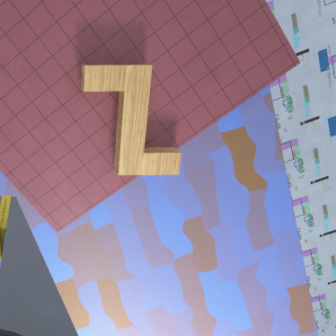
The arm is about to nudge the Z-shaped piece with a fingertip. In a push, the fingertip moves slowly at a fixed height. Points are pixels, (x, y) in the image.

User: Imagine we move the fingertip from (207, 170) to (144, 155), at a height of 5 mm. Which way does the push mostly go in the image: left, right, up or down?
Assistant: left

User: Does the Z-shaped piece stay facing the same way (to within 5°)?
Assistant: No.
